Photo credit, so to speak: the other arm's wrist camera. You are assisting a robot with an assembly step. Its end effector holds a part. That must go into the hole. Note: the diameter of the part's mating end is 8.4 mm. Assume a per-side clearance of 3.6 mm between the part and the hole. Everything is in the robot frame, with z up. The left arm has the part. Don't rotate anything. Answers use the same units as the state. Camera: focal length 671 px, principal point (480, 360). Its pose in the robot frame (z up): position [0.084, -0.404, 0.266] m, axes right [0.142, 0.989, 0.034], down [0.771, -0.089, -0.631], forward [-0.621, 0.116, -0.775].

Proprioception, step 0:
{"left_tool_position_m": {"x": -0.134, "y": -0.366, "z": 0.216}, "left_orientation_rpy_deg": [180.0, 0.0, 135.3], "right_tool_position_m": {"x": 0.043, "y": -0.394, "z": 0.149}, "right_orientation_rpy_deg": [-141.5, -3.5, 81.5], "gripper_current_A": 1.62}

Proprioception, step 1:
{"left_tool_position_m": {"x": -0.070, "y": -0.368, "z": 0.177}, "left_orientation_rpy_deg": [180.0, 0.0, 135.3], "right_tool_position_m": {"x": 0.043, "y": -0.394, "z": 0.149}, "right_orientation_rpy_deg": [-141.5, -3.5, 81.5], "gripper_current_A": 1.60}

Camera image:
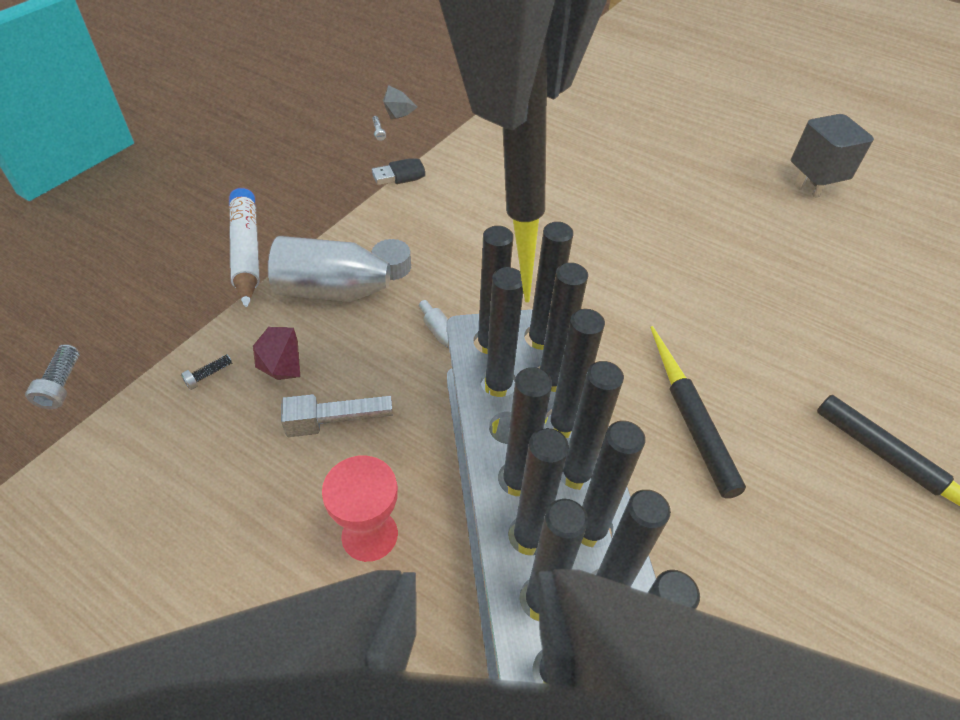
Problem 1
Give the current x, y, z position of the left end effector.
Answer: {"x": -0.070, "y": -0.368, "z": 0.177}

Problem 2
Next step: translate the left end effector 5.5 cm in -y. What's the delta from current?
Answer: {"x": 0.000, "y": -0.055, "z": 0.000}

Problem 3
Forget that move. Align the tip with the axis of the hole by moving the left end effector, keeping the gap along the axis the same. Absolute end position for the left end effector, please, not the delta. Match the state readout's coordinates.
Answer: {"x": -0.059, "y": -0.372, "z": 0.177}
